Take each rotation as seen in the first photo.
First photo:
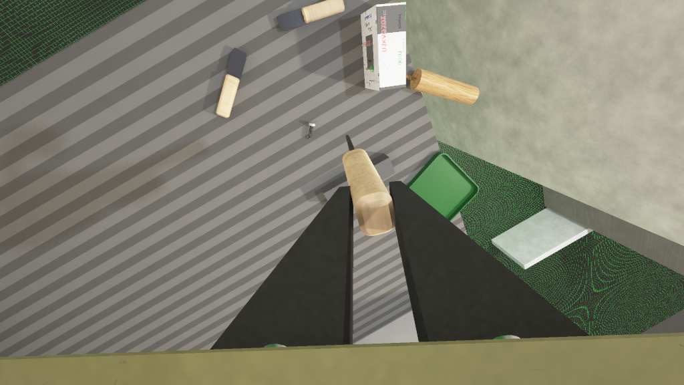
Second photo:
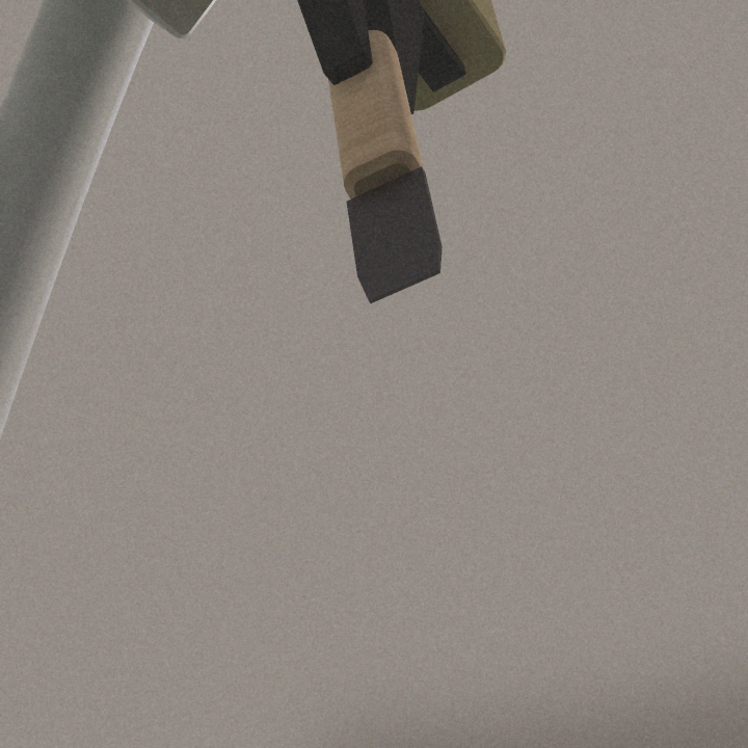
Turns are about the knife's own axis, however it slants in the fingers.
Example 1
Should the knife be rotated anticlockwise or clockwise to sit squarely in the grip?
clockwise
